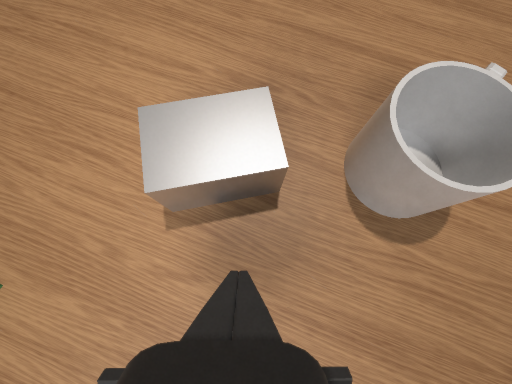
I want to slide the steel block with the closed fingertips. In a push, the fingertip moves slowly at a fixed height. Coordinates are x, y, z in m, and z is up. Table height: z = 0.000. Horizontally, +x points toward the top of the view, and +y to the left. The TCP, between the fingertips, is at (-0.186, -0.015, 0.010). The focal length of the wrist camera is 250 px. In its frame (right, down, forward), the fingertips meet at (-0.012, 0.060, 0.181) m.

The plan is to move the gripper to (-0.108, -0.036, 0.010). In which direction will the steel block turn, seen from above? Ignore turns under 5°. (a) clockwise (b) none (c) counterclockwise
c

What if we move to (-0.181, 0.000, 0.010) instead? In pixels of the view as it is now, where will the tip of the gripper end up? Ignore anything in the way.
(217, 267)
